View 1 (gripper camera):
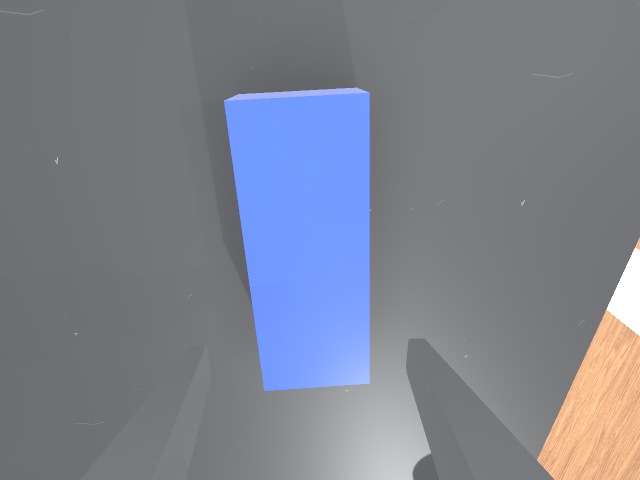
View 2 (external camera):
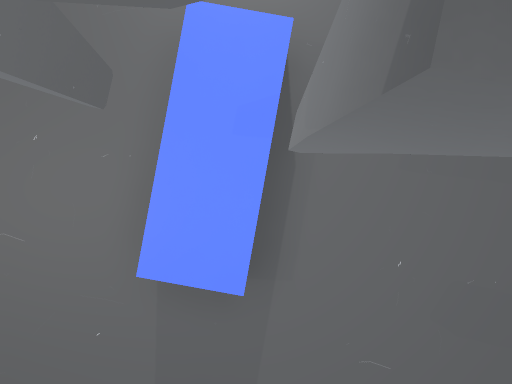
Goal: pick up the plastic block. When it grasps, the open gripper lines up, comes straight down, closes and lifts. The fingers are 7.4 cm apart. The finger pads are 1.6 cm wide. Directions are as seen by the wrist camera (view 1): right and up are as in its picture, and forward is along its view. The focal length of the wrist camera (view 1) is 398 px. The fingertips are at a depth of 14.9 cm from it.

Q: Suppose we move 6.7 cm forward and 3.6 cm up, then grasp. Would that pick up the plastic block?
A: Yes.
